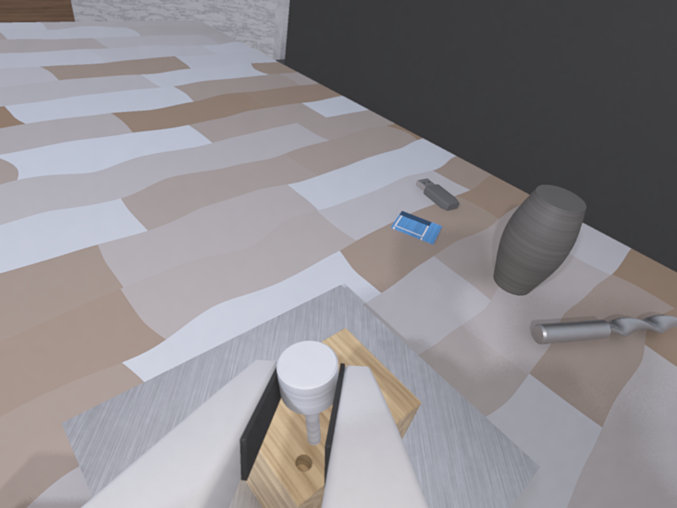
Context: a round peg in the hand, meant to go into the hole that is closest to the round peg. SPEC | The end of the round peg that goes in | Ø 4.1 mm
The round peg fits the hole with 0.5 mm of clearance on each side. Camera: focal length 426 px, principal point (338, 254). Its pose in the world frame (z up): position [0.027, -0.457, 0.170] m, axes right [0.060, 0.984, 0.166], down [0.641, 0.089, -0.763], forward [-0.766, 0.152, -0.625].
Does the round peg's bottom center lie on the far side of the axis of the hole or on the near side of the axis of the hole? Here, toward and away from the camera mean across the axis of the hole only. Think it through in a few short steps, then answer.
Bottom at (314, 439), hole at (304, 462)
Gap along the axis ≈ 3.4 mm
Pushed straight in, it lands at (312, 444)
Its miss has a component of 19.6 px to the far side
Scale that way ≈ 3.23 px/mm
Offset = 19.6 / 3.23 = 6.1 mm
So: far side
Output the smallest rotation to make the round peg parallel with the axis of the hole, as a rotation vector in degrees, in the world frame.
[-10, 5, 0]
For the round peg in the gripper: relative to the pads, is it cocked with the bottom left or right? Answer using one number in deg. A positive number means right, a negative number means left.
0
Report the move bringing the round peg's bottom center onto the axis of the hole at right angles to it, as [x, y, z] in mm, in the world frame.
[5.5, -2.7, 0.0]
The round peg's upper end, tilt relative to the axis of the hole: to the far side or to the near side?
far side
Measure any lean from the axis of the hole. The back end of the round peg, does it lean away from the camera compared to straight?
Yes
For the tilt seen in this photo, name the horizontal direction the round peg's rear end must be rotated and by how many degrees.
Right, 11°
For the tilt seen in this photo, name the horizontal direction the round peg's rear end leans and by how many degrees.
Left, 11°
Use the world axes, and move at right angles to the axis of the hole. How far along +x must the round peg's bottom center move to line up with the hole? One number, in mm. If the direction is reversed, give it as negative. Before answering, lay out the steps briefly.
Move right ≈ -1.2 mm, along [0.26, 0.97, 0.00]
Move to the far side ≈ -6.1 mm, along [-0.97, 0.26, 0.00]
x: -1.2 × 0.26 + -6.1 × -0.97 = 5.6 mm
So: 5.6
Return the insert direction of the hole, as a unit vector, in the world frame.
[0.00, 0.00, -1.00]
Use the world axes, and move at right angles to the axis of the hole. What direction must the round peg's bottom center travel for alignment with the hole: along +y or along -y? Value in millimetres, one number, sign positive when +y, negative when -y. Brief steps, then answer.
Move right ≈ -1.2 mm, along [0.26, 0.97, 0.00]
Move to the far side ≈ -6.1 mm, along [-0.97, 0.26, 0.00]
y: -1.2 × 0.97 + -6.1 × 0.26 = -2.8 mm
So: -2.8
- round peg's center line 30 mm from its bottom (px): (308, 375)
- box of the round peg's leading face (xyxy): [307, 432, 320, 445]
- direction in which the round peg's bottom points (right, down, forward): [0.02, 0.82, 0.58]
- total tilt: 11 deg
